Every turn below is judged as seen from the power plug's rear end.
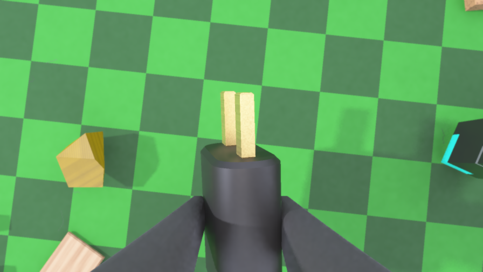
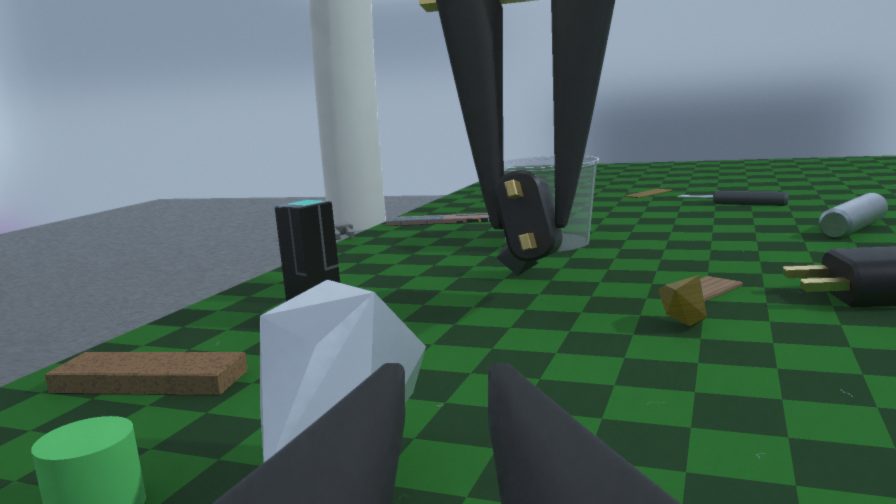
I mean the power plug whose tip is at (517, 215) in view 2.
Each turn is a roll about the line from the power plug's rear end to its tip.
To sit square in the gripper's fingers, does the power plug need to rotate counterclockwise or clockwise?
counterclockwise
